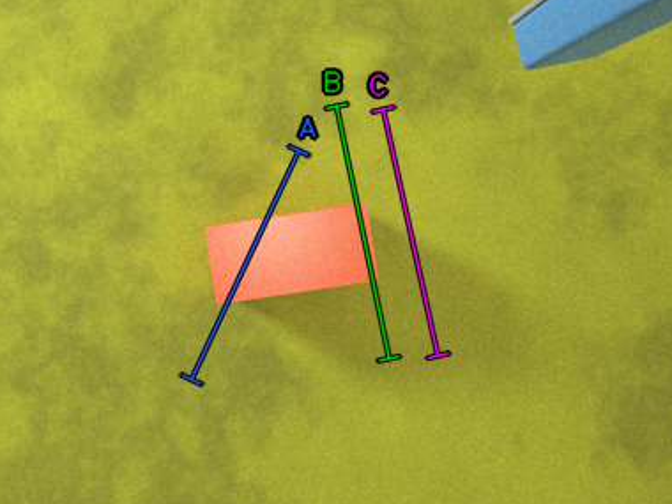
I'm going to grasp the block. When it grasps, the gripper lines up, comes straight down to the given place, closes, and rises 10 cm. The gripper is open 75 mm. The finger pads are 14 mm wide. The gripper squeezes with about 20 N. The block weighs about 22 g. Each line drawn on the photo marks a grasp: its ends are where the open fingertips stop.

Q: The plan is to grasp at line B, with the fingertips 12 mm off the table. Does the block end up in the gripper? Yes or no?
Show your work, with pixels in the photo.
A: Open fingertips: (336, 106) and (389, 358)
Way in: clear.
The fingers overlap it by 15 mm from their tips.
Width at the pads: 20 mm
Once gripped, the pads press on it head-on.
Weight: about 22 g
Center of mass: (289, 250), 20 mm horizontally from the middle of where it's gripped
The pads can hold that.
Answer: Yes
